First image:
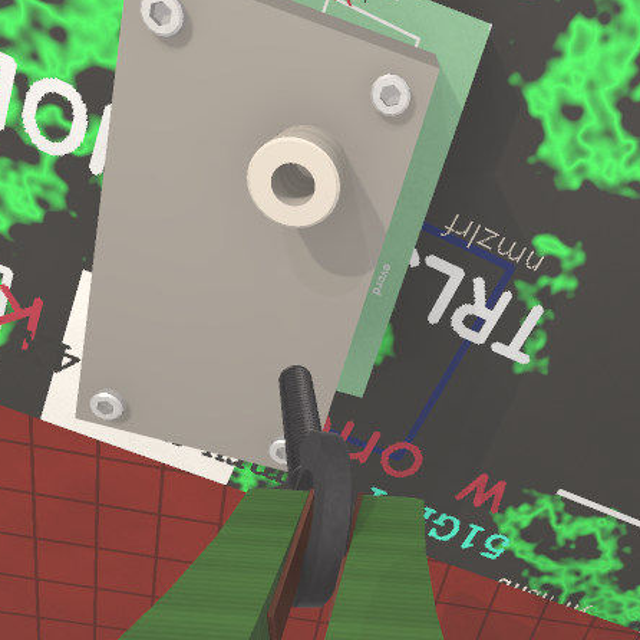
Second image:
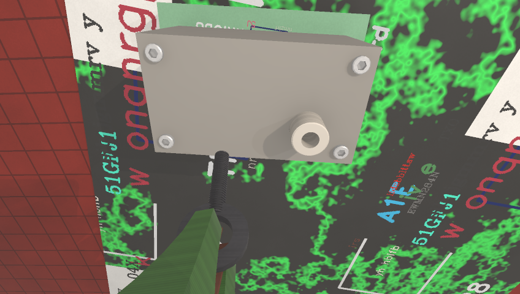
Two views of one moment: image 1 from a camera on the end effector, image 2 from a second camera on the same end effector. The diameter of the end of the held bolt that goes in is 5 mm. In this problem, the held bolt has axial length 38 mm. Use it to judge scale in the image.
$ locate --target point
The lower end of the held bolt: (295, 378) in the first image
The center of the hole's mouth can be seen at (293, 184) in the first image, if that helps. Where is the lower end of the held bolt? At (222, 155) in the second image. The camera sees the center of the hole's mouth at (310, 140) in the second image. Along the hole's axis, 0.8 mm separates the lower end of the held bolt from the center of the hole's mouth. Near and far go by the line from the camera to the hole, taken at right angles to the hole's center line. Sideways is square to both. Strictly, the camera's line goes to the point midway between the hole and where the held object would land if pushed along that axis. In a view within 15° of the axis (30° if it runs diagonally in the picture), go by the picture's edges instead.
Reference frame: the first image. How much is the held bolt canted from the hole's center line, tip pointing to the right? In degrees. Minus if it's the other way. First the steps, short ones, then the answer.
Tip at (295, 378)
30 mm back along its center line: (316, 522)
If it were straight, that would be at (239, 529)
The difference has a component of 65.9 px to the right
At about 9.18 px/mm, that's 65.9 / 9.18 = 7.2 mm
Its back end leans asin(7.2 / 30) = 14° that way, so its tip points to the left
Answer: -14
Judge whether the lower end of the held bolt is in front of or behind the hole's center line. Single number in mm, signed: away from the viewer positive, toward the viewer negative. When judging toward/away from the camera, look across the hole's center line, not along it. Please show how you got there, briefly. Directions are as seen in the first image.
The first image: tip at (295, 378), hole at (293, 184)
The second image: tip at (222, 155), hole at (310, 140)
Let g be the gap along the axis, d the offset away from the first image's camera, and s the offset to the right in the first image
s ≈ 12.3 mm
In the first image it looks 22.7 mm out along the axis: 0.32 g + 0.92 d - 0.22 s = 22.7
In the second image it looks -3.8 mm out along the axis: 0.47 g - 0.48 d + 0.74 s = -3.8
Solving: g = 0.6 mm, d = 27.4 mm
Answer: +27.4
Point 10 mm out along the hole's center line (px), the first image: (275, 205)
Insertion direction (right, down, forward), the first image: [-0.02, -0.41, 0.91]
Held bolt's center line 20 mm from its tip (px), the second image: (216, 205)
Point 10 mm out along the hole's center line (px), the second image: (315, 155)
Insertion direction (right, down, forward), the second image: [0.03, -0.47, 0.88]
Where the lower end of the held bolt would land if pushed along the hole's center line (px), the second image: (222, 154)
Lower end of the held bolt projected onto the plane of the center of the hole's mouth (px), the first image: (296, 375)
